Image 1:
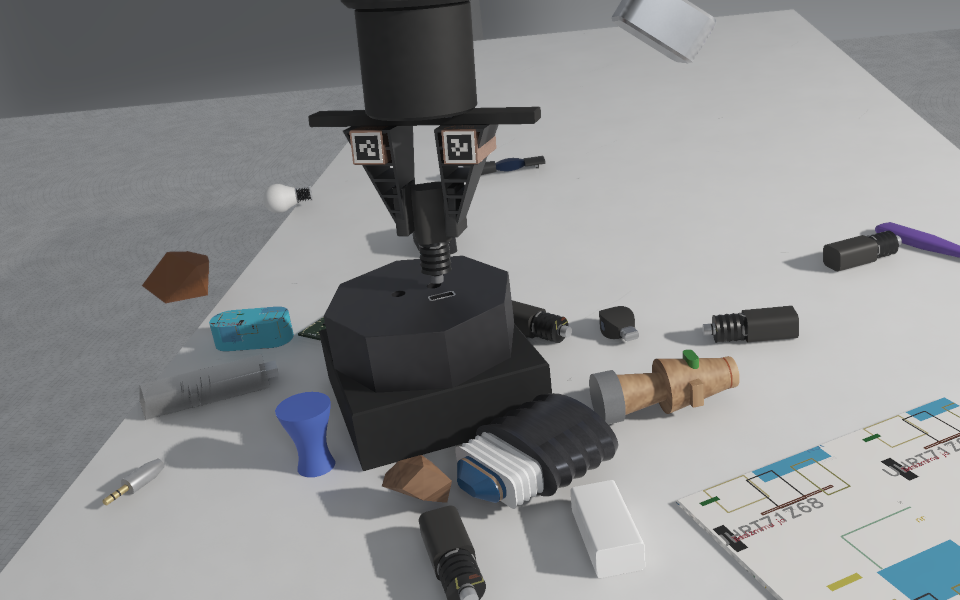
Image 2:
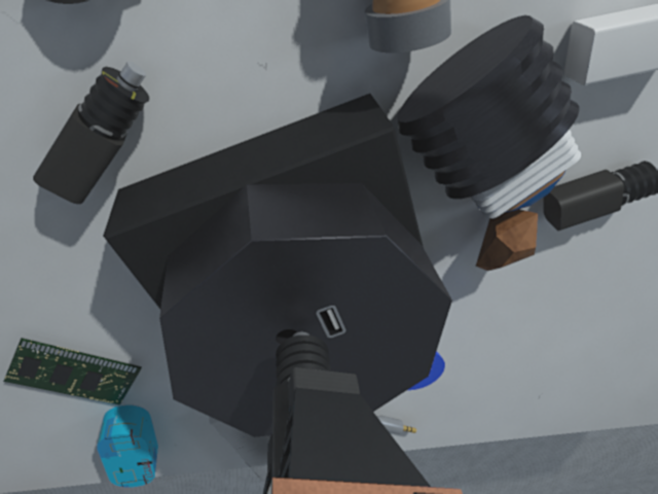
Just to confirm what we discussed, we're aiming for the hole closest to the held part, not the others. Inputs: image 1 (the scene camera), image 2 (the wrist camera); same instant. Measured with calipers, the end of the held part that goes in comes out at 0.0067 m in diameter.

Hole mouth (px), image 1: [434, 285]
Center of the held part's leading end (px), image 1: [437, 281]
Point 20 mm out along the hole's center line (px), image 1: [428, 250]
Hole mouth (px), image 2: [287, 337]
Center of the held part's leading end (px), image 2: [301, 339]
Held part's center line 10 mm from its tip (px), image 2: [302, 362]
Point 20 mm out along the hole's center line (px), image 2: [294, 387]
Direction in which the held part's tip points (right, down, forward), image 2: [-0.10, -0.56, 0.82]
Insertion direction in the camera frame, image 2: [-0.17, -0.59, 0.78]
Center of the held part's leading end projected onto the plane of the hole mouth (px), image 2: [299, 330]
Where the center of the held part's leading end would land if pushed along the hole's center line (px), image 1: [438, 288]

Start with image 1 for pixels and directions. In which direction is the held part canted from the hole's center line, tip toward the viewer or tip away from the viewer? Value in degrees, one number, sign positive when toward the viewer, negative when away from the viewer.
4

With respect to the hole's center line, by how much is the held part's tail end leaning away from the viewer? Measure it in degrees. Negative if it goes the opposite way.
4

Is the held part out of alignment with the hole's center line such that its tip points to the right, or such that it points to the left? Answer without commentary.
Left

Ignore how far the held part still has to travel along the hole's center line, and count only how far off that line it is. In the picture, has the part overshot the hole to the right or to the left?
It has overshot to the right.

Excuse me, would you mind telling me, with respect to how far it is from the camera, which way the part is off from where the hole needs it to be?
Too near the camera

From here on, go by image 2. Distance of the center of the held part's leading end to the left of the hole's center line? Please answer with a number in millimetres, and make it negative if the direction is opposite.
-4.2

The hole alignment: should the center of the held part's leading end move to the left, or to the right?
Left

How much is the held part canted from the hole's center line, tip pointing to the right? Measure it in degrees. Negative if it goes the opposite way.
4

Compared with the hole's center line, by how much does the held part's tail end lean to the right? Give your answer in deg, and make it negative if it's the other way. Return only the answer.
-4
